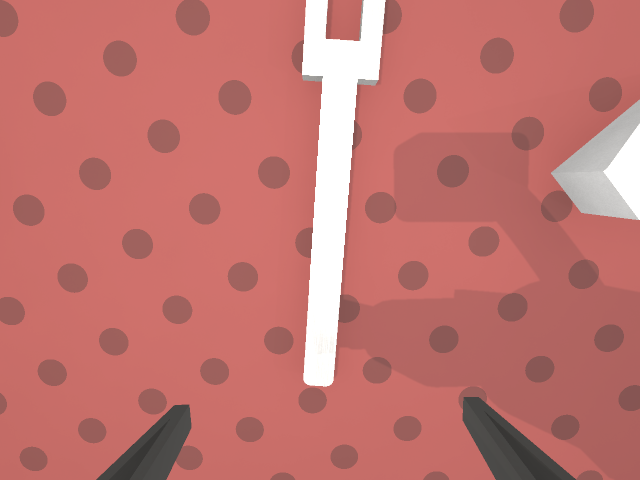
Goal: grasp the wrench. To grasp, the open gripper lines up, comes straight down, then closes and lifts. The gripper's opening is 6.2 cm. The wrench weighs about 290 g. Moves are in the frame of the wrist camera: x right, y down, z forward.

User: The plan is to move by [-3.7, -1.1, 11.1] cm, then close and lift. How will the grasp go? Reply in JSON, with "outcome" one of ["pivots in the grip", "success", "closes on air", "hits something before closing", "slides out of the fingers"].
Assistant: {"outcome": "hits something before closing"}
